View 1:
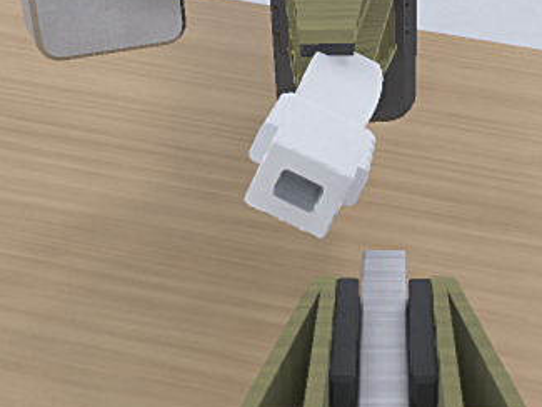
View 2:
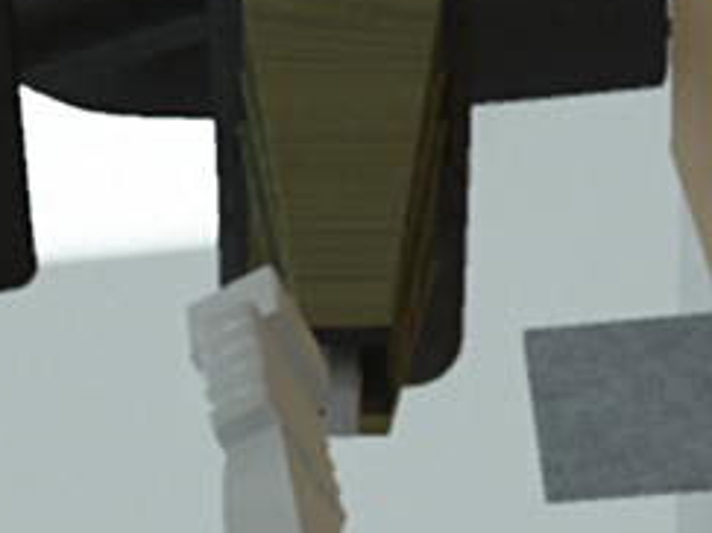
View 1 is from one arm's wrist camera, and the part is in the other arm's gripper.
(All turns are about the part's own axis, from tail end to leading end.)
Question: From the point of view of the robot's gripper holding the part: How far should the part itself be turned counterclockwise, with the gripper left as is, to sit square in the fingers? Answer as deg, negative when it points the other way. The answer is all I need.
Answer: -26.8
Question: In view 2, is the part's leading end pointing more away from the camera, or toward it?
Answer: Away
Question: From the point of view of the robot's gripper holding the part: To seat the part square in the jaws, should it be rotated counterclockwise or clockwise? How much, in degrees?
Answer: Clockwise, 26.8°
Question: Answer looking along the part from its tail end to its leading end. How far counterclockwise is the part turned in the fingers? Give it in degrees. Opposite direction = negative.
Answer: 26.8
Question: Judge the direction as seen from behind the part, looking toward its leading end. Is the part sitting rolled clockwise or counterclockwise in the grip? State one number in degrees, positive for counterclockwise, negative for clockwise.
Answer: 26.8
